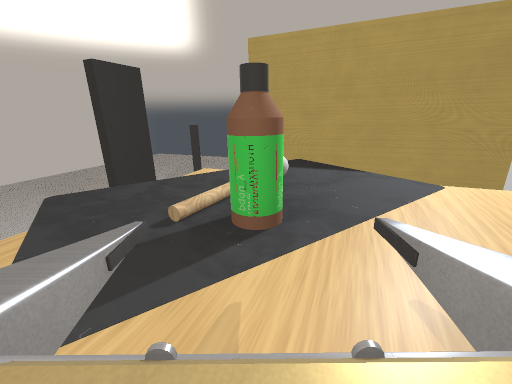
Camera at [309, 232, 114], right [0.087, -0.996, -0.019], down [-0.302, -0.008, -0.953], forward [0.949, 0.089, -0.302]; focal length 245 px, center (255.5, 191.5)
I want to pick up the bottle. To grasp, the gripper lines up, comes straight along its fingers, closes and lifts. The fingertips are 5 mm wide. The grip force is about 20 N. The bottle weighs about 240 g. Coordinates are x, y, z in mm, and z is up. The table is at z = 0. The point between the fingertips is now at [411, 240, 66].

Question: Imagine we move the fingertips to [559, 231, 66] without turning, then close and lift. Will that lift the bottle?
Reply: No.

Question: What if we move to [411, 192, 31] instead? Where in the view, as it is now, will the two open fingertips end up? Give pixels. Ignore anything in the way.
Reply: [253, 293] and [468, 290]

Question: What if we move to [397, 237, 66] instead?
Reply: [136, 242] and [395, 239]

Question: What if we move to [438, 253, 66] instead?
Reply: [149, 205] and [332, 202]

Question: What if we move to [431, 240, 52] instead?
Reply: [169, 233] and [357, 230]

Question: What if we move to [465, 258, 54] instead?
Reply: [164, 208] and [315, 205]

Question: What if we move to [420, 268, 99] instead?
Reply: [88, 152] and [313, 148]

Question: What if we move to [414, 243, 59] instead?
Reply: [146, 236] and [364, 233]

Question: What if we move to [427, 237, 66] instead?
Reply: [168, 213] and [368, 210]
